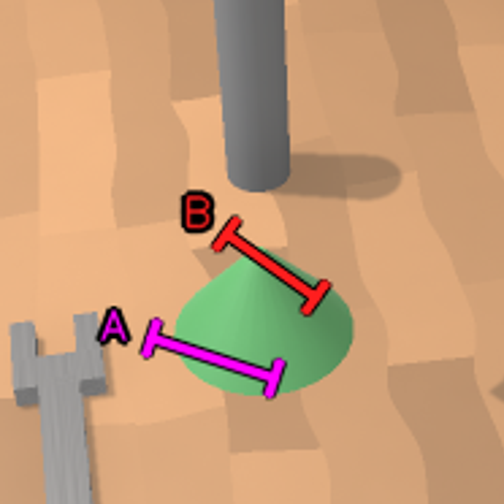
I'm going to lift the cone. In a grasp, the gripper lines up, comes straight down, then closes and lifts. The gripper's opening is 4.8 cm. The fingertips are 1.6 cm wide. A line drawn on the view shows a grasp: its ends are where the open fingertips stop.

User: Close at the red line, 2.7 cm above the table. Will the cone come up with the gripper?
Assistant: No.
